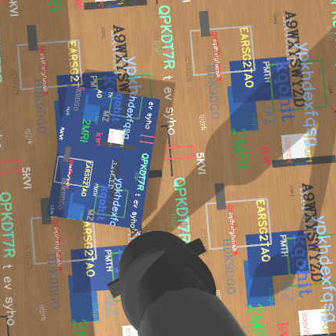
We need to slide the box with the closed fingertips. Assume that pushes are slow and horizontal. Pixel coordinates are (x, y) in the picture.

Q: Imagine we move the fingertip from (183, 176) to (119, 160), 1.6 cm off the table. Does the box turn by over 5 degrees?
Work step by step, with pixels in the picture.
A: In the picture, it goes mostly left.
The center of mass is at (104, 157).
The push's line passes through the center of mass.
Pushing left, through the center of mass, slides it with almost no turn.
Answer: No.
